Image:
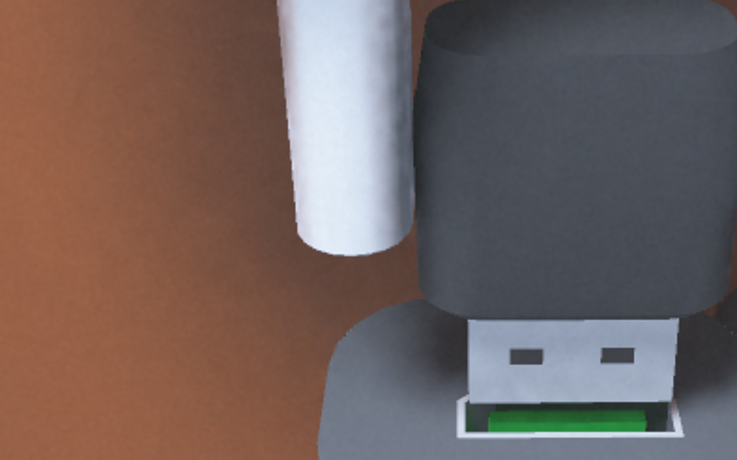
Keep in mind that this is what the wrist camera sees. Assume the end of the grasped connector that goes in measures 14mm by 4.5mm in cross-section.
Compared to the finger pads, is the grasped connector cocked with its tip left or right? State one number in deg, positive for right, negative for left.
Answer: 0.0
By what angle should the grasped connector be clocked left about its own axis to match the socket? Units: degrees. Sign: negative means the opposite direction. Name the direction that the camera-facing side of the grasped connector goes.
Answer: 0.0
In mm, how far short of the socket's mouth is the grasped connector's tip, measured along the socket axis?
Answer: 2.0 mm
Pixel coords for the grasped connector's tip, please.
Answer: (567, 384)
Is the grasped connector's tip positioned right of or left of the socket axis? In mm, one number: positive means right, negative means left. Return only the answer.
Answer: 0.0
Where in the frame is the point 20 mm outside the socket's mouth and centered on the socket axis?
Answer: (576, 165)
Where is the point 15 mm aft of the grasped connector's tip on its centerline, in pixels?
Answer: (574, 203)
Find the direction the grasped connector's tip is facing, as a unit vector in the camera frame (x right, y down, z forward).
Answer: [0.02, 0.87, 0.50]
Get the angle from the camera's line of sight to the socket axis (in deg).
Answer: 49.5
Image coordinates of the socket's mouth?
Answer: (567, 408)
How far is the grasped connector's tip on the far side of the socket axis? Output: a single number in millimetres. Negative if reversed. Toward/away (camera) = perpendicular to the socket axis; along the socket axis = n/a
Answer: +0.2
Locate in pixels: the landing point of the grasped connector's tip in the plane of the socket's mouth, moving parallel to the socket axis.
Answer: (567, 406)
